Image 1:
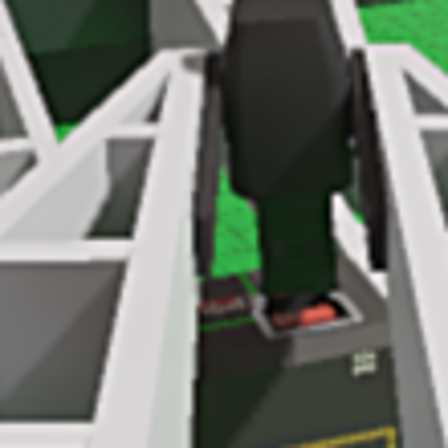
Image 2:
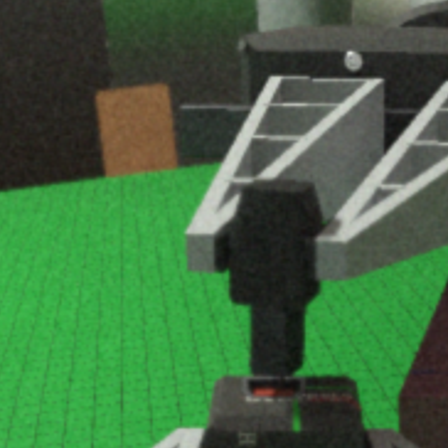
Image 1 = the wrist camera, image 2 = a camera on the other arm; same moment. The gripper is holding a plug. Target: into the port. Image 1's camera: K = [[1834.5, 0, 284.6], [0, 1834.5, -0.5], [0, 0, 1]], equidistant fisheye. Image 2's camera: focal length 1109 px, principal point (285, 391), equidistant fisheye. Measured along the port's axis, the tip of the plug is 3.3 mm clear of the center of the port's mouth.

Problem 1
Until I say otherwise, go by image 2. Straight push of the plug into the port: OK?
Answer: Not yet. Twist the plug 17° anticlockwise, as seen from its tail end. Then guide it straight in.

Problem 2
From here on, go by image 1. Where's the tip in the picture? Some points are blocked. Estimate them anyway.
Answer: (300, 280)

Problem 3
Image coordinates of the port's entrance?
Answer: (302, 309)

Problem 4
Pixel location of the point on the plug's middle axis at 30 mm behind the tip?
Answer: (279, 7)

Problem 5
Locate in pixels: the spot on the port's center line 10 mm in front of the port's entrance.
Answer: (298, 223)

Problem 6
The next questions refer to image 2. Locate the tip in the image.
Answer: (273, 369)

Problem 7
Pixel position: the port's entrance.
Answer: (273, 387)

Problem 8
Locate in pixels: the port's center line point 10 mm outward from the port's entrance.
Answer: (273, 329)

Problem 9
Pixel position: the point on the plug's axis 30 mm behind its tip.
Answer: (278, 186)

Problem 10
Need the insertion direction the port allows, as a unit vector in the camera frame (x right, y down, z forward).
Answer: [0.00, 0.93, 0.37]

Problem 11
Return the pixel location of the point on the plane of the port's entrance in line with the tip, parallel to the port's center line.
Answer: (274, 388)

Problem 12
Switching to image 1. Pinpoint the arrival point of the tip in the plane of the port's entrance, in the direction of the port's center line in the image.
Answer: (301, 308)
